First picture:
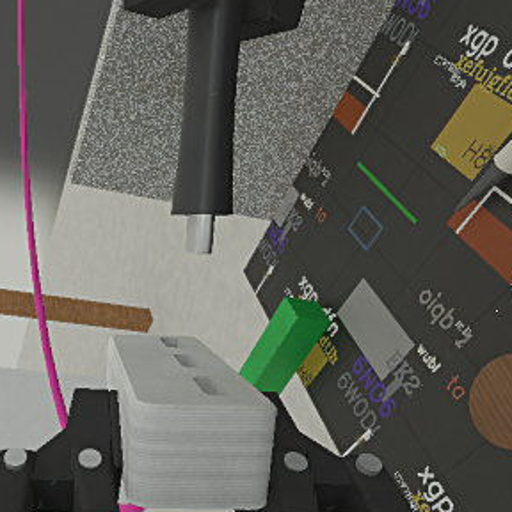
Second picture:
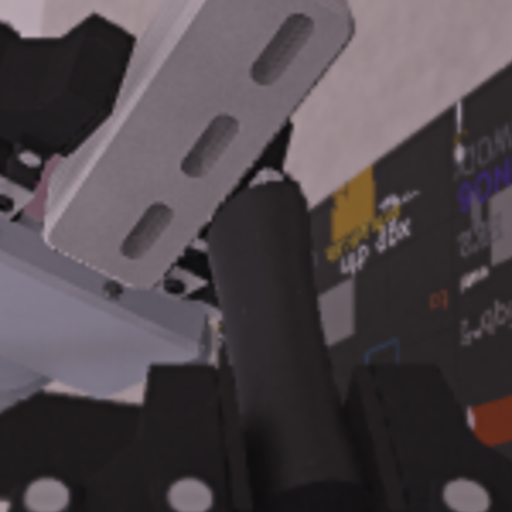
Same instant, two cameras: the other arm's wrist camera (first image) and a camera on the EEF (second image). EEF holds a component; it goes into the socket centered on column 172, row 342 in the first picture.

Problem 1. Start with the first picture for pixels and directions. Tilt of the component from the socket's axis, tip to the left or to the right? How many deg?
0 degrees
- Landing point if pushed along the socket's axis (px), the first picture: (191, 354)
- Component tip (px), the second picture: (252, 199)
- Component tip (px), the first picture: (198, 252)

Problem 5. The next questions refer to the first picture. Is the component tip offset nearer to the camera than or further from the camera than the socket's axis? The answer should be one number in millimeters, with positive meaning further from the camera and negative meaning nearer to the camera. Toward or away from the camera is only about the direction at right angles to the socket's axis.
-14.7

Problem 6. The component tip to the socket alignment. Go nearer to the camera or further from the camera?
Further
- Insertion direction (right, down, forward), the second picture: [0.05, -0.63, 0.77]
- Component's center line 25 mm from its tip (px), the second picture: (266, 291)

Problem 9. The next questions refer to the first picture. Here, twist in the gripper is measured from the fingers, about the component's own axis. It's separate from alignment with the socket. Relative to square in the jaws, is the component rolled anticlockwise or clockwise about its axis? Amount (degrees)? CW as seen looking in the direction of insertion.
30 degrees clockwise
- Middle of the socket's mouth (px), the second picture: (281, 50)
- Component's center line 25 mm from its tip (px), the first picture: (205, 144)
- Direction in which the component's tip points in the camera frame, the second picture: [0.05, -0.63, 0.77]

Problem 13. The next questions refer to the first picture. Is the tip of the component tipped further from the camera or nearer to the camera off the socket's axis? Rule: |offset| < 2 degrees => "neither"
neither
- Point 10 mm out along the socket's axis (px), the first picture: (174, 307)
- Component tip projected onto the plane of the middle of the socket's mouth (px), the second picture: (240, 123)
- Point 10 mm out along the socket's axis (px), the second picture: (287, 76)
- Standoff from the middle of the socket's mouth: 25.5 mm

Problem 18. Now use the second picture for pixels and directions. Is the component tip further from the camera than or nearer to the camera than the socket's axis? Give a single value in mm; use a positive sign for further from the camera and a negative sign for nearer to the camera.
12.3

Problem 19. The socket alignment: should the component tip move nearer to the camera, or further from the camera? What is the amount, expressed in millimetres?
12.3 mm nearer
